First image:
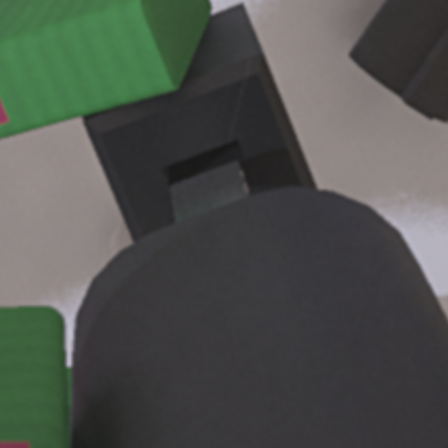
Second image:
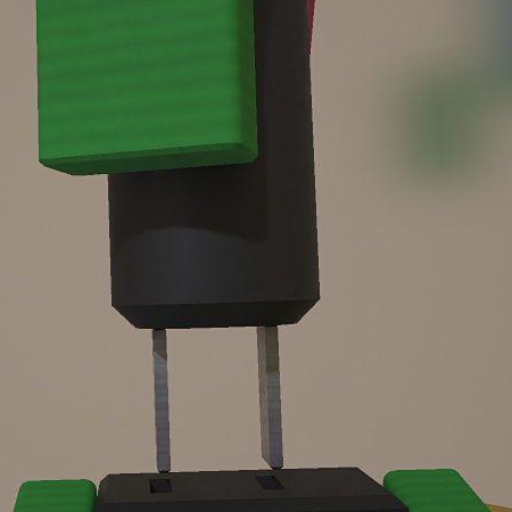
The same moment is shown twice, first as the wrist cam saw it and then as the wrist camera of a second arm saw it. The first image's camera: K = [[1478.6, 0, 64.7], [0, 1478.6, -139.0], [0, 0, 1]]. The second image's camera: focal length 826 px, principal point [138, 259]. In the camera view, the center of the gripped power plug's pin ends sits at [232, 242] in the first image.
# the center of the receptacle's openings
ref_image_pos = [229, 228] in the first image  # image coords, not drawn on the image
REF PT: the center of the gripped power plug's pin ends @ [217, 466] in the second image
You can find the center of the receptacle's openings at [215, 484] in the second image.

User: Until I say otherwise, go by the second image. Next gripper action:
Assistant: It's lined up and straight, so push it straight in.
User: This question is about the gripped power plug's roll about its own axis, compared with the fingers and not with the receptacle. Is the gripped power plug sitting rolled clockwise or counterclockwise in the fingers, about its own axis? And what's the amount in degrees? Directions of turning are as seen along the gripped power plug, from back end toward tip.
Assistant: counterclockwise, 20.1°
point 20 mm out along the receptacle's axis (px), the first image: [256, 338]
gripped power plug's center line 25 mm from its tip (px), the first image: [267, 390]
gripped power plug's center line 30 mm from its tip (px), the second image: [208, 210]
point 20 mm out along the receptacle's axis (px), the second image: [209, 312]
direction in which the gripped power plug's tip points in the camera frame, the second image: [0.03, 1.00, -0.05]
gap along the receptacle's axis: 2.0 mm
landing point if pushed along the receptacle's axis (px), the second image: [218, 484]
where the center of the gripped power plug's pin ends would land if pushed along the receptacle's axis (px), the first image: [230, 233]
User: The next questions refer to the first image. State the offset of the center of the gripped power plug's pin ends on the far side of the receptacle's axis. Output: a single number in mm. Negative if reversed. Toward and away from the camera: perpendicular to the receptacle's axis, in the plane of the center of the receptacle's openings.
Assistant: 0.4
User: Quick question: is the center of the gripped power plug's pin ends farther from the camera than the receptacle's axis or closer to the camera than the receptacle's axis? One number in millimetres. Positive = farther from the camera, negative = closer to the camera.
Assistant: 0.4
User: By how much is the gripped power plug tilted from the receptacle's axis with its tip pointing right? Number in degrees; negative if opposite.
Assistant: 0.1
